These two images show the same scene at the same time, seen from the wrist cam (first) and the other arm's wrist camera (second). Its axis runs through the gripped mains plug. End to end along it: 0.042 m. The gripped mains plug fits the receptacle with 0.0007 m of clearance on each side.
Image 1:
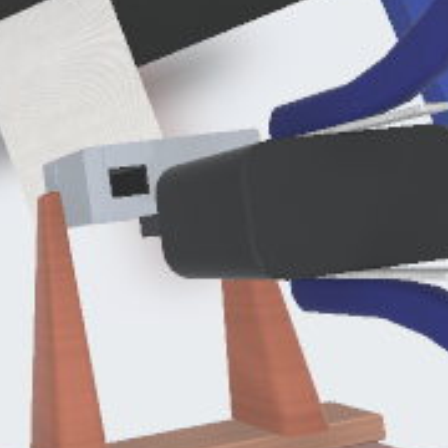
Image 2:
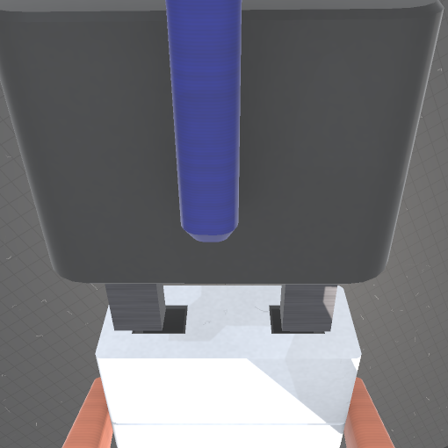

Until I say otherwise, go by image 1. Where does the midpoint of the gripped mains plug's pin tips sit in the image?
(207, 219)
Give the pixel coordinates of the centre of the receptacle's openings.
(178, 175)
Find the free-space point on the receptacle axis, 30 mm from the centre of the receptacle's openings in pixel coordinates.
(267, 153)
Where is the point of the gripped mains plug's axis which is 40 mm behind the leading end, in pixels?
(355, 200)
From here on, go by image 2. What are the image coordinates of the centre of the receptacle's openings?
(228, 319)
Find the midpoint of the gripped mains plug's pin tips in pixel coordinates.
(222, 322)
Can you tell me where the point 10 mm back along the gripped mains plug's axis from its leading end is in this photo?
(220, 265)
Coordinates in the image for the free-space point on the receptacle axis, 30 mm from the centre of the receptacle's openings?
(228, 154)
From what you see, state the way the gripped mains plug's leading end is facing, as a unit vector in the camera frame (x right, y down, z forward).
[0.01, 0.83, 0.56]
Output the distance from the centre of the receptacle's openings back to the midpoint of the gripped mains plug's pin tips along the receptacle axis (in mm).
9.8 mm
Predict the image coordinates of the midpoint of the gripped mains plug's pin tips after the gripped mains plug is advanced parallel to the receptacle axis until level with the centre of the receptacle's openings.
(222, 368)
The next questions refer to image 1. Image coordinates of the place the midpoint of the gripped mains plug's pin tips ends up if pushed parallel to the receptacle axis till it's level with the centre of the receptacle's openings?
(181, 222)
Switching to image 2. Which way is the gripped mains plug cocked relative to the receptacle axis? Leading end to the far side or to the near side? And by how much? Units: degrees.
0 degrees
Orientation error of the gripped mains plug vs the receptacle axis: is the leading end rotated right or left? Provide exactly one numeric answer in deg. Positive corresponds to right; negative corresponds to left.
1
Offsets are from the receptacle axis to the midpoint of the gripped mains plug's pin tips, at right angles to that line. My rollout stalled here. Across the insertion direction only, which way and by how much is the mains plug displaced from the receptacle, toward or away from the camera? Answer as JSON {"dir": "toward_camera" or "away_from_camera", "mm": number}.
{"dir": "toward_camera", "mm": 9.7}
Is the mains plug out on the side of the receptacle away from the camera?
No
